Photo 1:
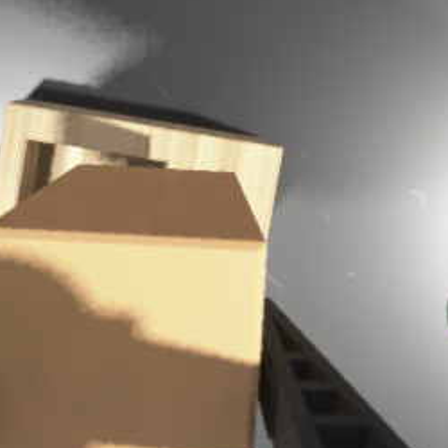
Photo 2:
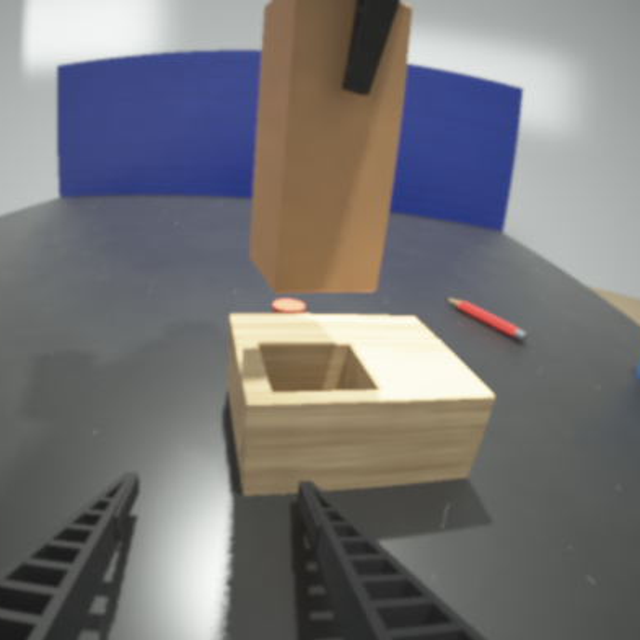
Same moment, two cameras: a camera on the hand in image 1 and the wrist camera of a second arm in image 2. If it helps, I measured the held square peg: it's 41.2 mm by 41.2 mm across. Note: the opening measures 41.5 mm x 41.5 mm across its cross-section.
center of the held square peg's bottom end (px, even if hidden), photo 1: [152, 244]
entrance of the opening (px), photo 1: [85, 219]
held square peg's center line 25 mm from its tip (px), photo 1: [148, 262]
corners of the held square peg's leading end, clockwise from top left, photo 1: [83, 168], [229, 175], [221, 320], [76, 312]
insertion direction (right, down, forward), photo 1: [-0.08, -0.05, 1.00]
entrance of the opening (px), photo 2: [315, 363]
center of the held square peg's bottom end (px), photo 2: [309, 274]
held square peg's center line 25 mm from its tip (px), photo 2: [315, 215]
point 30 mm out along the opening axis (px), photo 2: [323, 292]
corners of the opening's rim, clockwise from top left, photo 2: [257, 342], [349, 342], [381, 388], [272, 391]
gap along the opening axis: 31.1 mm
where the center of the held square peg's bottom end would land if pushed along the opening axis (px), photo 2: [302, 343]
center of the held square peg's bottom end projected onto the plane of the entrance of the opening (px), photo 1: [151, 225]

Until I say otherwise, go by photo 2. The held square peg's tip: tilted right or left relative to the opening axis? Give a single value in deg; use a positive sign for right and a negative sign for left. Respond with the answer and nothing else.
-1

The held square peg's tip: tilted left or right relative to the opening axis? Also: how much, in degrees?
1° left

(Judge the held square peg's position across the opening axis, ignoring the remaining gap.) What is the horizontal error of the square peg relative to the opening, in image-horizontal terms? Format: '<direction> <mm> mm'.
left 6.3 mm

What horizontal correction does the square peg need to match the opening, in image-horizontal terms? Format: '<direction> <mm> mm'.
right 6.3 mm

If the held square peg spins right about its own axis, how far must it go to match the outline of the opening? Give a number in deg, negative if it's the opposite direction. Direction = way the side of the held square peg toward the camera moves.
-6

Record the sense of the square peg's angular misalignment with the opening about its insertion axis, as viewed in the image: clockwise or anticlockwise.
anticlockwise

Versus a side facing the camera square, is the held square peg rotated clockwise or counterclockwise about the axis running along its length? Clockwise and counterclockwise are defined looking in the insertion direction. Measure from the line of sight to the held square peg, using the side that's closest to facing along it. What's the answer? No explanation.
counterclockwise

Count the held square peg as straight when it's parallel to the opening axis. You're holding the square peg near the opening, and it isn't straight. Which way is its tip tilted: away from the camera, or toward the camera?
away

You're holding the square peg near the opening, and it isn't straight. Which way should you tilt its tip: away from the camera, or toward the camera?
toward

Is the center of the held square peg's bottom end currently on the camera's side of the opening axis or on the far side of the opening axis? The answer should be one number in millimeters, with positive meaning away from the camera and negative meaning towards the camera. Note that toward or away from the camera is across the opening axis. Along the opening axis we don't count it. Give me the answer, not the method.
18.7
